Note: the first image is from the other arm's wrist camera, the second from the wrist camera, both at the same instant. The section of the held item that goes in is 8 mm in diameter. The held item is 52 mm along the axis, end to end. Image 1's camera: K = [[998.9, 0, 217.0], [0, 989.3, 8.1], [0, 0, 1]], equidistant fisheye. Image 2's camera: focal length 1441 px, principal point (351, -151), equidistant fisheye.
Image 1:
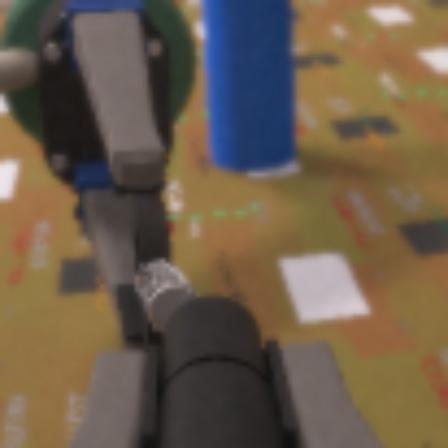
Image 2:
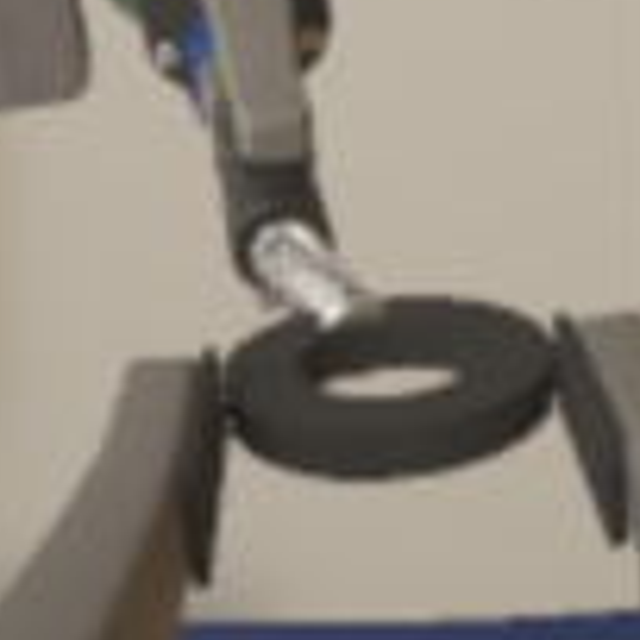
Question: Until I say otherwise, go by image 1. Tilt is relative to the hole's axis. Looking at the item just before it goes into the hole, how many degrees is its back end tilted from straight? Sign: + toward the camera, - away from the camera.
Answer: -9°
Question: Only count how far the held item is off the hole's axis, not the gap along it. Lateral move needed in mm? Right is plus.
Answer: 5 mm
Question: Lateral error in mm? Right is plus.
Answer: -5 mm
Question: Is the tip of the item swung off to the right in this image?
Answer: Yes.
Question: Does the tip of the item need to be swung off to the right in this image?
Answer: No.
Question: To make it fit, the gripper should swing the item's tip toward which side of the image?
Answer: Left
